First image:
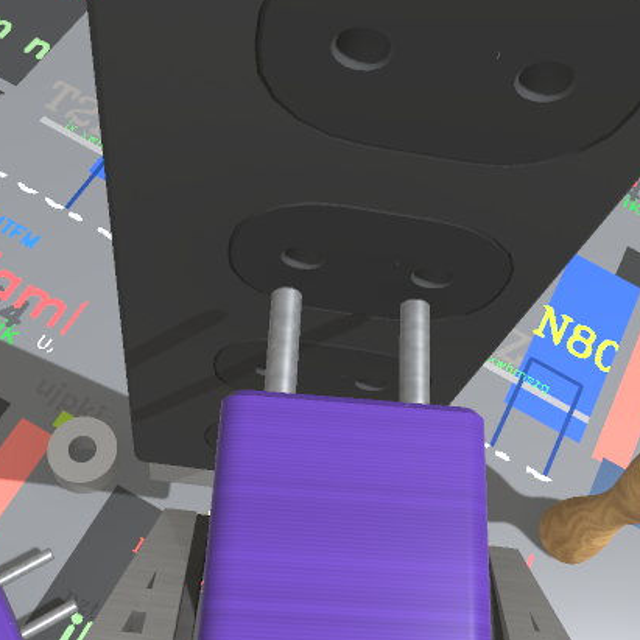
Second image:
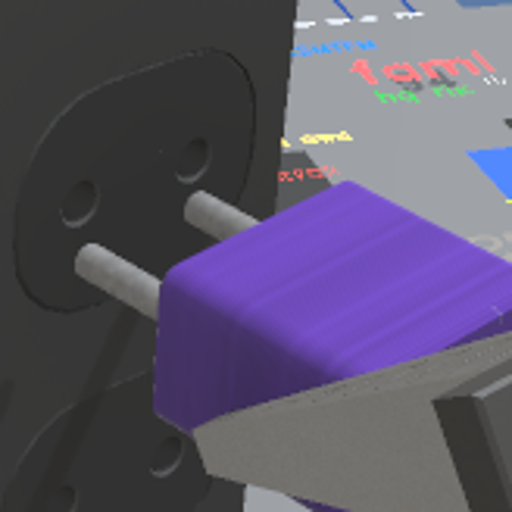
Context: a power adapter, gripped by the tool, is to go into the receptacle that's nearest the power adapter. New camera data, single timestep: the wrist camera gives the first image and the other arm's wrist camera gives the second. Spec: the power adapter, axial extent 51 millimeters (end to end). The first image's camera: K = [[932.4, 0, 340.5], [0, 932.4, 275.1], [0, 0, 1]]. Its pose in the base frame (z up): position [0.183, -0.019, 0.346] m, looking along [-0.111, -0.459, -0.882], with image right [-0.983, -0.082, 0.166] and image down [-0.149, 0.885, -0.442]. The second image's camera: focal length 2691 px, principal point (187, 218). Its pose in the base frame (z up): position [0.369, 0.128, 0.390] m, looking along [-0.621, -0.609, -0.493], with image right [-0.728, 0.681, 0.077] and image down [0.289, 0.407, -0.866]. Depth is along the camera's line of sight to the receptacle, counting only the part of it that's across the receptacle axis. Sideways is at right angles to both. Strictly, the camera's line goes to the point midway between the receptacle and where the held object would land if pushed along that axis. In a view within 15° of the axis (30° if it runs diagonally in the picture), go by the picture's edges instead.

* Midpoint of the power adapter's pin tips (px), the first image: (351, 297)
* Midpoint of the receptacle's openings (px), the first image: (368, 268)
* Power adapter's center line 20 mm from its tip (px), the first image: (346, 428)
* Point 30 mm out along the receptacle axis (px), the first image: (352, 474)
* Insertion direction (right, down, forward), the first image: [0.08, -0.88, 0.46]
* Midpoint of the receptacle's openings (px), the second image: (138, 181)
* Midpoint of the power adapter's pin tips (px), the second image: (139, 231)
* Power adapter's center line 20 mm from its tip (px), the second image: (257, 297)
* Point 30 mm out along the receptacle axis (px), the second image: (310, 283)
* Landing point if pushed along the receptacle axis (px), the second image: (127, 223)
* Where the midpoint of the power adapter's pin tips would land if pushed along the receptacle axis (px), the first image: (352, 284)

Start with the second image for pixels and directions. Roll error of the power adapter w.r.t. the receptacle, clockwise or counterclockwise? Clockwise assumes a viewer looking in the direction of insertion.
Counterclockwise

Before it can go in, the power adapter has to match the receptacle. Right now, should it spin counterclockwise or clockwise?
clockwise

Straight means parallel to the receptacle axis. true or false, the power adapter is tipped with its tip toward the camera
true

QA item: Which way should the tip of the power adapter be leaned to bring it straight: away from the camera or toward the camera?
The tip should be leaned 2° away from the camera.

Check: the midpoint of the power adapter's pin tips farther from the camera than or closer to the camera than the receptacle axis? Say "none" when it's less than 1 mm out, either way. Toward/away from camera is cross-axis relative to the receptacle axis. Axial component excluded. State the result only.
Farther

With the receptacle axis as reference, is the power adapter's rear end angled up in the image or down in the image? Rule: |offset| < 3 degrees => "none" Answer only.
none

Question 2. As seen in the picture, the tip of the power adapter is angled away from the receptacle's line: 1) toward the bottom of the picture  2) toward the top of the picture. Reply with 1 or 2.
1
